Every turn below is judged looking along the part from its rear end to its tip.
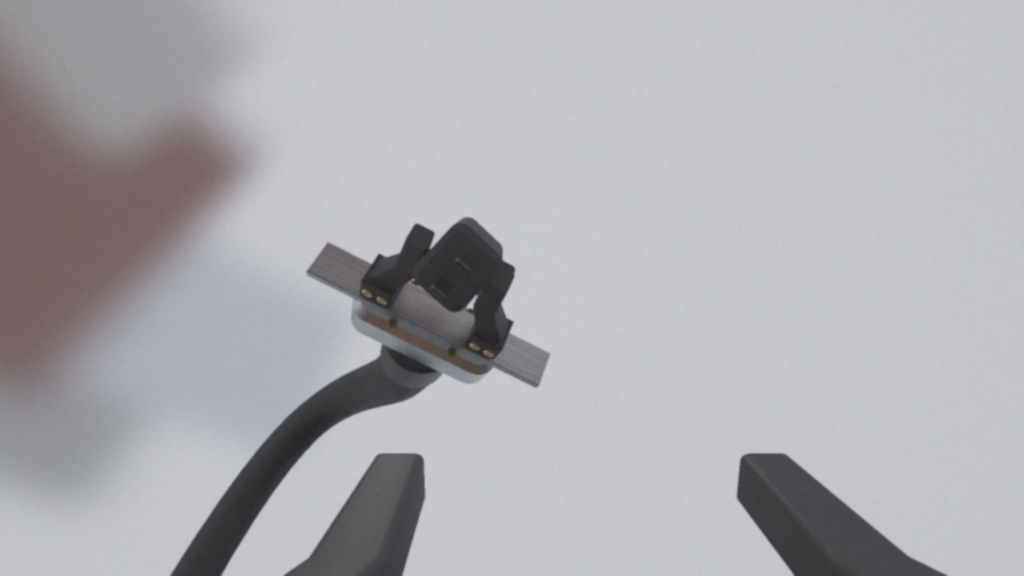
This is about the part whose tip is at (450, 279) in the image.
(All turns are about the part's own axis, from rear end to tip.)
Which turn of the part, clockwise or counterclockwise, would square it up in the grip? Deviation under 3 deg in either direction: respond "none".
Clockwise
